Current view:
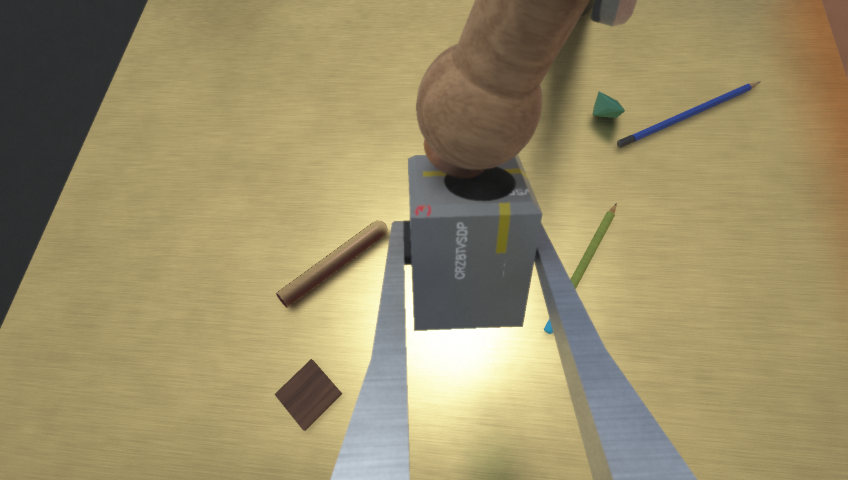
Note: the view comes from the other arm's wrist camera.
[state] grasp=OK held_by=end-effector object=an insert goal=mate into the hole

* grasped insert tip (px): [454, 154]
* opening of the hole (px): [479, 181]
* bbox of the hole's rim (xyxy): [444, 163, 515, 201]
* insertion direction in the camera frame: [0.01, 0.79, 0.62]
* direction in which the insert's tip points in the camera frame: [-0.30, 0.57, 0.77]
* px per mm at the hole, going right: 3.4
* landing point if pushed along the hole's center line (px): [454, 167]
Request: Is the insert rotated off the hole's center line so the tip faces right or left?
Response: left
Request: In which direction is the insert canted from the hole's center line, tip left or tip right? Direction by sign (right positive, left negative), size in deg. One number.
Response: -19
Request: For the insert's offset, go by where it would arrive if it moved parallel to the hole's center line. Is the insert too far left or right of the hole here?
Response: left
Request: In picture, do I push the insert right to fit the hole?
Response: Yes
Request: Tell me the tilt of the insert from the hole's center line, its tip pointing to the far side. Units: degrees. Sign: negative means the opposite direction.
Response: +14
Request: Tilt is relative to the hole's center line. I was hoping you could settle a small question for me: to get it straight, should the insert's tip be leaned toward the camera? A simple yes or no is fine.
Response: Yes
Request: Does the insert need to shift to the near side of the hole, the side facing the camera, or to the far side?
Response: near
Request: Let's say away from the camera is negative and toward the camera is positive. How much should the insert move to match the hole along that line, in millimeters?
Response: +7 mm
